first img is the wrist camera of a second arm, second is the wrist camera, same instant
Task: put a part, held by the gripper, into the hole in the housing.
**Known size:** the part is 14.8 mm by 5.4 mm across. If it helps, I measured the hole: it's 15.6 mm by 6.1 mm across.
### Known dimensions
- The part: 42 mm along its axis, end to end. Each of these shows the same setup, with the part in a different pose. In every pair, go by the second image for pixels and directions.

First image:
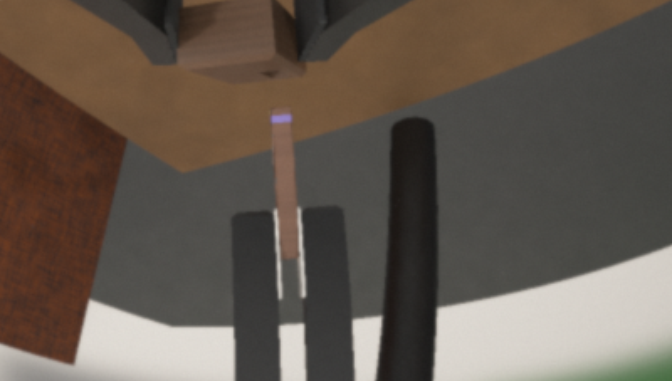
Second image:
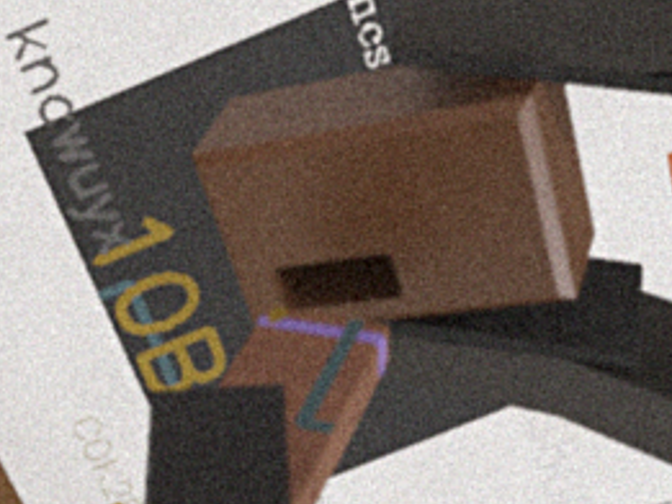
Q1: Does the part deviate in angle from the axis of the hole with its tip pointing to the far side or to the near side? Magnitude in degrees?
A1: 1° to the near side

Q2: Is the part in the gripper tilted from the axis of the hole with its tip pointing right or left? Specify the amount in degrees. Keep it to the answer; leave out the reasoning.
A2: 2° right

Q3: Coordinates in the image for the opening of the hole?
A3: [336, 283]

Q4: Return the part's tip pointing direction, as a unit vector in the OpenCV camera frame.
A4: [0.37, -0.66, 0.65]

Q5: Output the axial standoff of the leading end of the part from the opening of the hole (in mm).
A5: 9.9

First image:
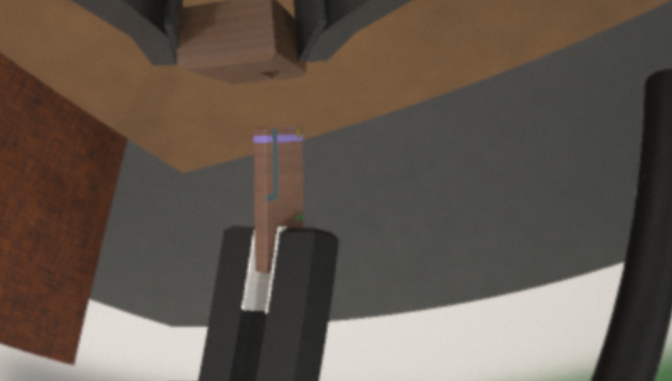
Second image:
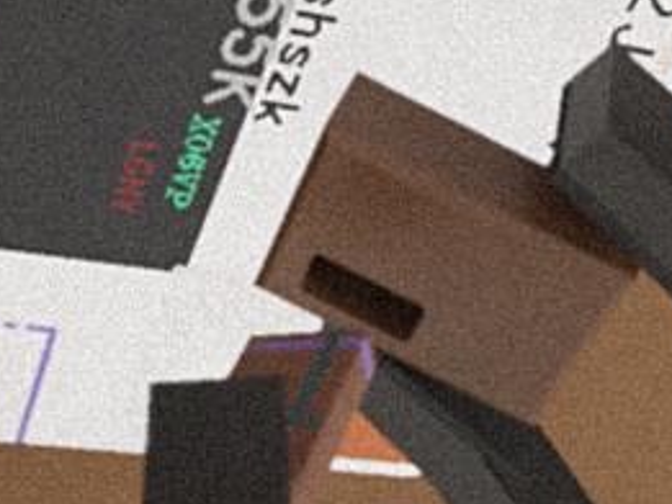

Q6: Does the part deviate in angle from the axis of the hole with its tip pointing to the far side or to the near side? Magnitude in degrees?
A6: 2° to the far side

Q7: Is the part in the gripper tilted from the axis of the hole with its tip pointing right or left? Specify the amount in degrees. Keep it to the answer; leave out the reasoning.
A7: 0°

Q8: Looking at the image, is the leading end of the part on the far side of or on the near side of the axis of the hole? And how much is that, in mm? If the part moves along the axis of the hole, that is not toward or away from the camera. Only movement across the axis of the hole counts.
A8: 1.2 mm to the near side

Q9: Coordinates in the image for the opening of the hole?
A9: [361, 298]

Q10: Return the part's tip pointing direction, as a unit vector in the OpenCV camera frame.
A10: [0.31, -0.62, 0.72]

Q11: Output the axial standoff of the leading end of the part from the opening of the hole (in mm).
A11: 15.2

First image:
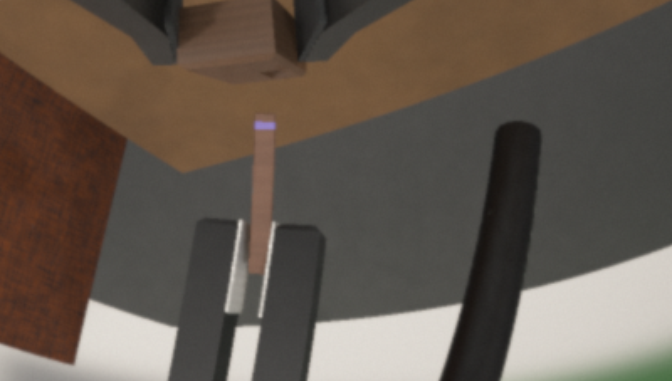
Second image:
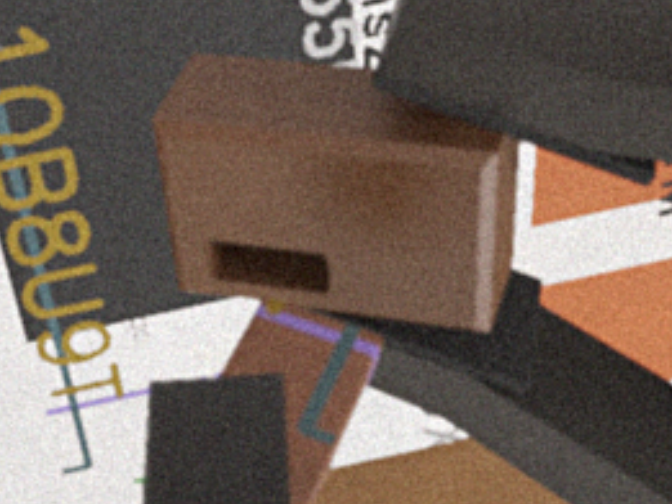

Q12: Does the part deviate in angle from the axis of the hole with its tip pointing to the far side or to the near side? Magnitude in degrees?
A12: 5° to the far side

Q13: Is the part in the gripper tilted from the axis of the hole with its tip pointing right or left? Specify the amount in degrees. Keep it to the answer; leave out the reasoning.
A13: 2° right

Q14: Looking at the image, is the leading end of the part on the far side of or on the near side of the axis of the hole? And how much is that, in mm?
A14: 5.1 mm to the near side

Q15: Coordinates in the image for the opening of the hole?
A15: [268, 267]

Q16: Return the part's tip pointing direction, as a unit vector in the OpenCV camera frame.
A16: [0.33, -0.66, 0.67]

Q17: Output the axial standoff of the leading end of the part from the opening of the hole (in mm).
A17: 11.9

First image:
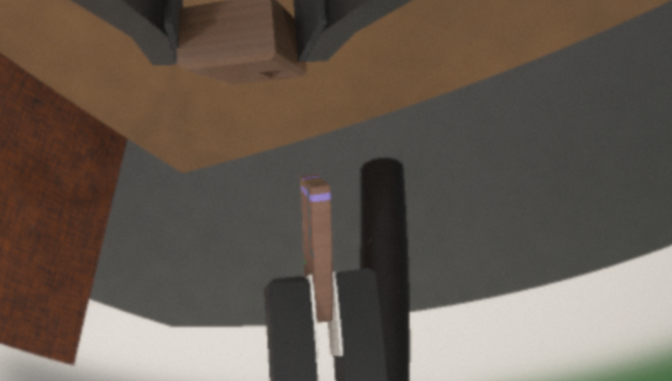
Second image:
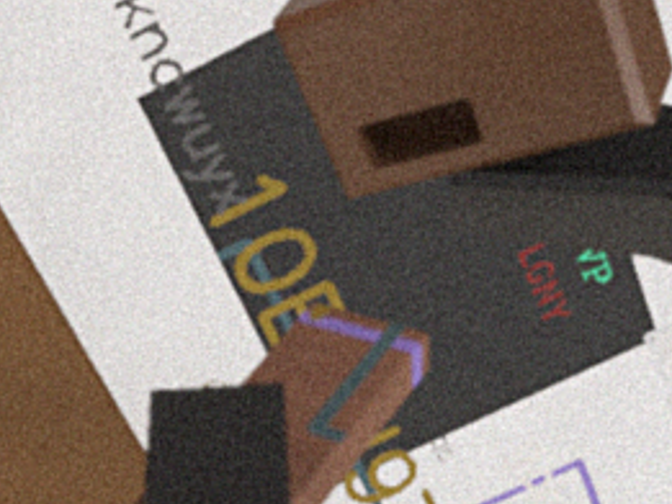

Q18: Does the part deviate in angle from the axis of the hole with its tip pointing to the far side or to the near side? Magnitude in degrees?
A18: 6° to the near side

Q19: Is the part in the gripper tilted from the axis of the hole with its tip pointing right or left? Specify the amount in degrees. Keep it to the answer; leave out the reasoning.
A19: 8° right

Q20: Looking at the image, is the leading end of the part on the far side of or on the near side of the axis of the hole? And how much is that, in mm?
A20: 6.1 mm to the far side

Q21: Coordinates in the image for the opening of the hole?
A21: [418, 135]

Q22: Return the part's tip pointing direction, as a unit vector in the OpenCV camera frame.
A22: [0.52, -0.64, 0.56]

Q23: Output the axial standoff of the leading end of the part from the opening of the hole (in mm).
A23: 30.9

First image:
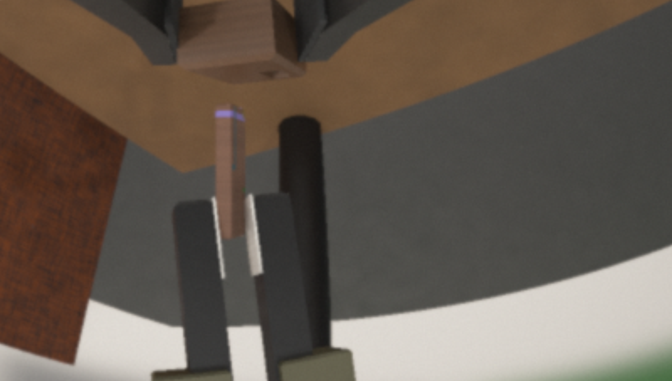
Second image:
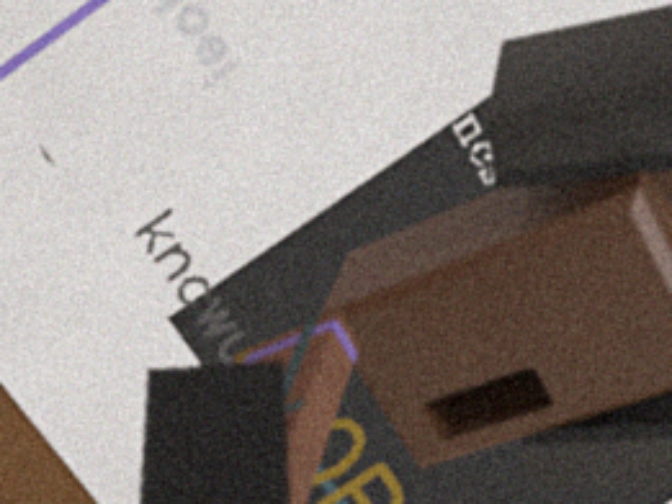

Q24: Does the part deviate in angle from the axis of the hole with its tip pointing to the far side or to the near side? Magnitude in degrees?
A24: 5° to the far side

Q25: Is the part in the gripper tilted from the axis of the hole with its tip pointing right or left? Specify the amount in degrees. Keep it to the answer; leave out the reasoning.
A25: 3° left

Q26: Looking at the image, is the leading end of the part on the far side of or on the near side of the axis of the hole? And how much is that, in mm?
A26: 3.1 mm to the near side

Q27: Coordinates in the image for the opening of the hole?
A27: [485, 405]

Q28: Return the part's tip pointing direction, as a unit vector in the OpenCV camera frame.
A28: [0.25, -0.62, 0.75]

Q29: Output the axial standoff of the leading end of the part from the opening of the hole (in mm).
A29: 7.0

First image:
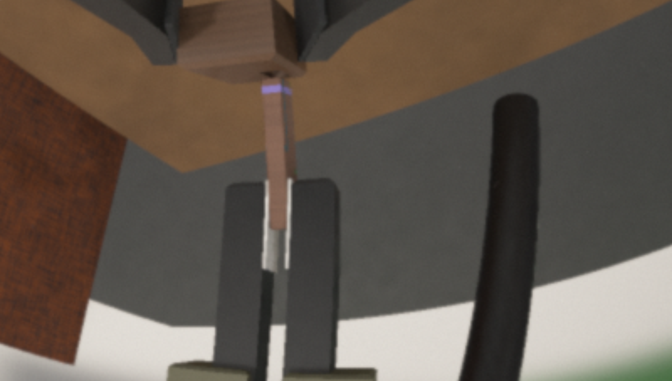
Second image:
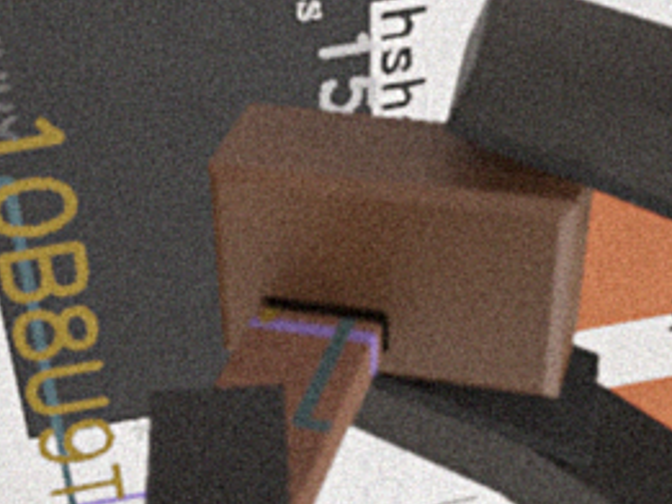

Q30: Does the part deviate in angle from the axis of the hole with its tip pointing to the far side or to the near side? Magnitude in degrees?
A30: 0°

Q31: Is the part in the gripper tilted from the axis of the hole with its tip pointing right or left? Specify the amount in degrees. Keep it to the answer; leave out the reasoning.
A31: 0°

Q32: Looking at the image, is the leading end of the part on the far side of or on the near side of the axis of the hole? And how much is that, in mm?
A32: 0.0 mm

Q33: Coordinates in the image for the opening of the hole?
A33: [323, 324]

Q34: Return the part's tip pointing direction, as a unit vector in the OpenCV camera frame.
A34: [0.33, -0.66, 0.67]

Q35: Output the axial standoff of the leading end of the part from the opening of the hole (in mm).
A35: 1.7
